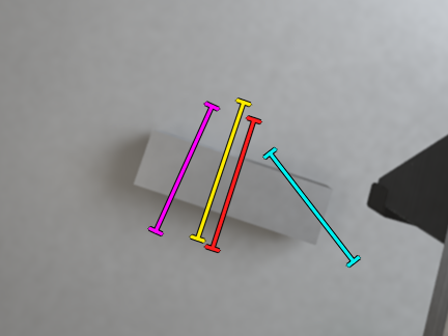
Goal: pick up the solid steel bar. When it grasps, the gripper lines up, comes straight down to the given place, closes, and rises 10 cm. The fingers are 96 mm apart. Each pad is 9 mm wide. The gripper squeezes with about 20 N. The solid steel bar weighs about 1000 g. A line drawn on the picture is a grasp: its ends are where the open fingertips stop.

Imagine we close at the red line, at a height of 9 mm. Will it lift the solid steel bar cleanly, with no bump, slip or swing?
Yes.
